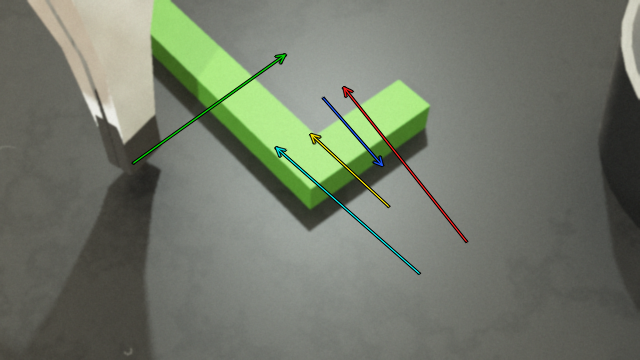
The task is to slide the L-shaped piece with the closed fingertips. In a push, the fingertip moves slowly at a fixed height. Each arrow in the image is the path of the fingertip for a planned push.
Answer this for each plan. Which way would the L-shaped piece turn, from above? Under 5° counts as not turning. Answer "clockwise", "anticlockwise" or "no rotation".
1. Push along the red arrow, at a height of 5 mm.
anticlockwise
